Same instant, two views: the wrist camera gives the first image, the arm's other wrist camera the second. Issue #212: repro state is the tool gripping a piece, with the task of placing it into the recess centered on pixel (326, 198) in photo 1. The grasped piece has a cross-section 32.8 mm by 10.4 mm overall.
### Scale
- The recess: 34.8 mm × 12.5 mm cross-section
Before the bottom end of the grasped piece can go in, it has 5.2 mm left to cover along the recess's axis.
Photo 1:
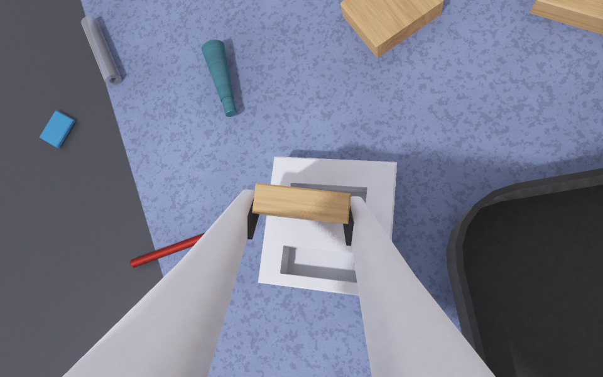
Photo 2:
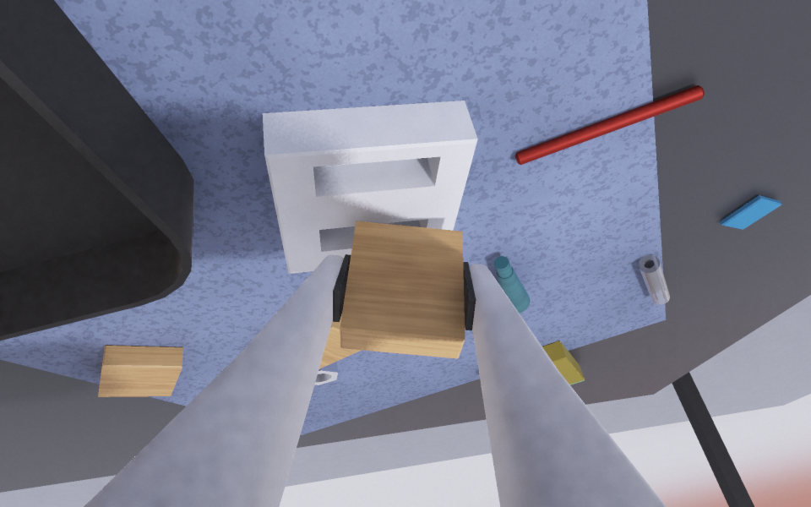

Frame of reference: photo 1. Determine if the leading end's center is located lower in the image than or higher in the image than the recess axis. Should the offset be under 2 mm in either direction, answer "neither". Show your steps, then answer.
Leading end at (301,207), recess at (326,198)
Gap along the axis ≈ 5.2 mm
Pushed straight in, it lands at (304,209)
Its miss has a component of 9.7 px down in the image
Scale that way ≈ 2.2 px/mm
Offset = 9.7 / 2.2 = 4.4 mm
=> Lower

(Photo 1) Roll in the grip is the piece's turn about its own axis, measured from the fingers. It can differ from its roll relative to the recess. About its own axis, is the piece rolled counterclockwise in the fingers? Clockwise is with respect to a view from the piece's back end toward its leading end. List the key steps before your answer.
Across its leading end, its midline runs from (265,203) to (337,211)
Square in the fingers, that would run from (265,205) to (337,209)
So it's rolled about 3° clockwise
=> No

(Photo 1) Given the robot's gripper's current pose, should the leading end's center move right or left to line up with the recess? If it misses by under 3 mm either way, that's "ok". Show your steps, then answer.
Leading end at (301,207), recess at (326,198)
Gap along the axis ≈ 5.2 mm
Pushed straight in, it lands at (304,209)
Its miss has a component of 22.8 px left
Scale that way ≈ 2.19 px/mm
Offset = 22.8 / 2.19 = 10.4 mm
=> Right

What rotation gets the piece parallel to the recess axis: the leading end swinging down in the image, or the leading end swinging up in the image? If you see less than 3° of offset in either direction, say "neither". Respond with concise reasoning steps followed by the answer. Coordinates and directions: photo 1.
Leading end at (301,207)
30 mm back along its center line: (301,204)
If it were straight, that would be at (283,193)
The difference has a component of 11.0 px down in the image
At about 2.7 px/mm, that's 11.0 / 2.7 = 4.1 mm
Its back end leans asin(4.1 / 30) = 8° that way, so its leading end points up in the image
=> Down

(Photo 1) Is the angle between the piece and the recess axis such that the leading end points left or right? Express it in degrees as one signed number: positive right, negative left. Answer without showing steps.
-13

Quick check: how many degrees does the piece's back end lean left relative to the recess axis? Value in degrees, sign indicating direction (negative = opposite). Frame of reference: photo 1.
-13
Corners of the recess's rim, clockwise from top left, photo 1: (290,182), (367,187), (364,215), (287,209)
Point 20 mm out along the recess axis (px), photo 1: (318,189)
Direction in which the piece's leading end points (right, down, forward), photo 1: [0.01, 0.08, 1.00]
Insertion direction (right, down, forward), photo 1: [0.23, 0.21, 0.95]
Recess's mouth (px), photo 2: (374,235)
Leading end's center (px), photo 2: (407,235)
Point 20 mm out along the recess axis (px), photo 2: (383,289)
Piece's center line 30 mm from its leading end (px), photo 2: (402,316)
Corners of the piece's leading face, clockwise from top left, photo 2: (358,221), (460,230), (455,249), (357,240)
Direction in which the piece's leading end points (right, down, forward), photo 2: [0.06, -0.77, 0.64]
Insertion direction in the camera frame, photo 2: [-0.17, -0.83, 0.53]
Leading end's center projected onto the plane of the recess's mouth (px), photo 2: (405,222)

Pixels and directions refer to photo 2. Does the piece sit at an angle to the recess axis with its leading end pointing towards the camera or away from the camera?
Away

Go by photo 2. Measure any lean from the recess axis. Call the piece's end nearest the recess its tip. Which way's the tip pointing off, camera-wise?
Away from the camera.
